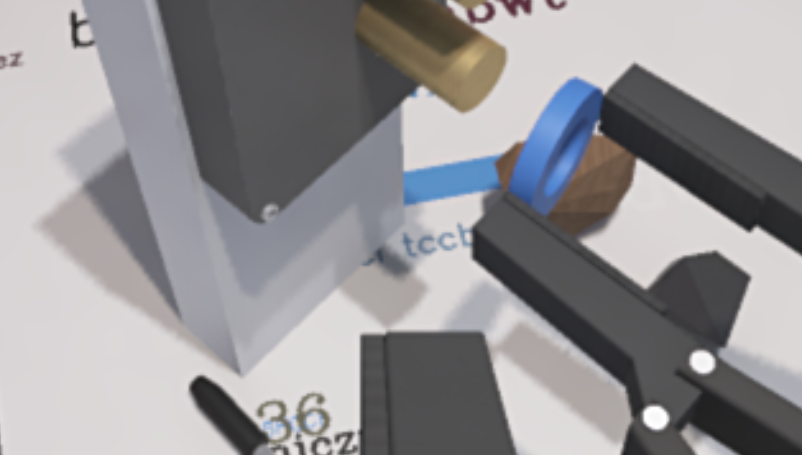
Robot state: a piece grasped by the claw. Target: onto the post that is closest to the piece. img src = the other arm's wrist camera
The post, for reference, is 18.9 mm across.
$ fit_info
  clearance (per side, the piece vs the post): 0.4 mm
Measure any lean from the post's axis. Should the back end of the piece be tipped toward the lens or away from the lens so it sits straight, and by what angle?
Toward the lens, 5°
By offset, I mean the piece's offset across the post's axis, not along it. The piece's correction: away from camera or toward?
Away from the camera.
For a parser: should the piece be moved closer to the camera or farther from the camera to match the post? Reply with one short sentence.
It should be moved farther from the camera.
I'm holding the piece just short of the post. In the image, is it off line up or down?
down
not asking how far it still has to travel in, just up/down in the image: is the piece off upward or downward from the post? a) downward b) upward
a
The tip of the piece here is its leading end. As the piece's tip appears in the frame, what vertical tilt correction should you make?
Tip tilted up
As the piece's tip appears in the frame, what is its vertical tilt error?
Tip tilted down
